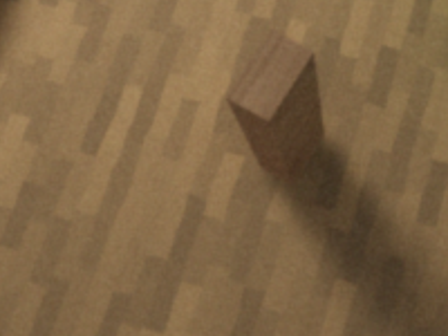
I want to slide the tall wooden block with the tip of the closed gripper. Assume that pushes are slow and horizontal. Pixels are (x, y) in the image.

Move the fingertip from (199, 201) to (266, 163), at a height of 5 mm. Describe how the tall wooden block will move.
It slides along with almost no turn.
